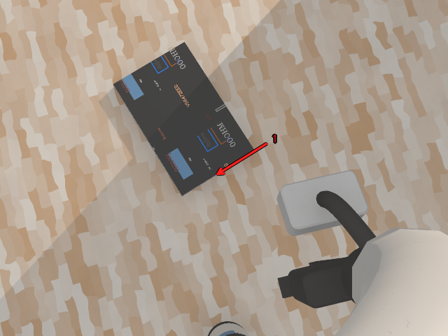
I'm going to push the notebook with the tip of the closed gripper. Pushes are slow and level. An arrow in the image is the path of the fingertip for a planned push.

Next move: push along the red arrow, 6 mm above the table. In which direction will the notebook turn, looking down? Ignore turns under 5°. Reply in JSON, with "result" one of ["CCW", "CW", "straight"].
{"result": "CW"}
